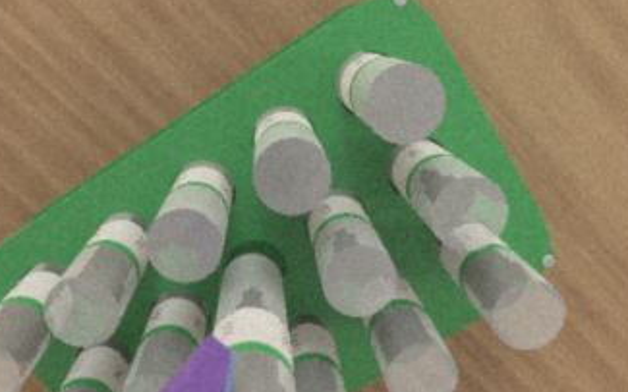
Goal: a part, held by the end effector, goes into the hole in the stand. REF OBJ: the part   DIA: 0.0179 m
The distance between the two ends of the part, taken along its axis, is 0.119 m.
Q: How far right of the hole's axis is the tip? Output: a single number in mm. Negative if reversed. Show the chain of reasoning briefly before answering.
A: Tip at [252, 282], hole at [256, 270]
Gap along the axis ≈ 16.1 mm
Pushed straight in, it lands at [252, 267]
Its miss has a component of 3.8 px left
Scale that way ≈ 3.12 px/mm
Offset = 3.8 / 3.12 = 1.2 mm
Answer: -1.2

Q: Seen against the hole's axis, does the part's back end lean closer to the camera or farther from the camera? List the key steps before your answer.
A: If it were straight, the part would be seen about 17° from end-on
It's seen about 14° from end-on
Its back end leans 17 - 14 = 3° closer to the camera, so its tip points farther from the camera
Answer: closer

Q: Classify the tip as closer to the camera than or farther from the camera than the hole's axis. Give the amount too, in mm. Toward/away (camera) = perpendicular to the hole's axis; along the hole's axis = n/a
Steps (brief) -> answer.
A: Tip at [252, 282], hole at [256, 270]
Gap along the axis ≈ 16.1 mm
Pushed straight in, it lands at [252, 267]
Its miss has a component of 2.7 px closer to the camera
Scale that way ≈ 3.0 px/mm
Offset = 2.7 / 3.0 = 0.9 mm
Answer: closer, 0.9 mm
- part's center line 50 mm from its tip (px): [251, 332]
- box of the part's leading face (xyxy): [225, 256, 278, 307]
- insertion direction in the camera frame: [-0.02, -0.31, 0.95]
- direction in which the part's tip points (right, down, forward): [-0.03, -0.26, 0.97]
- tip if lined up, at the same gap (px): [256, 285]
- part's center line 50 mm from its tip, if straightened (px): [250, 343]
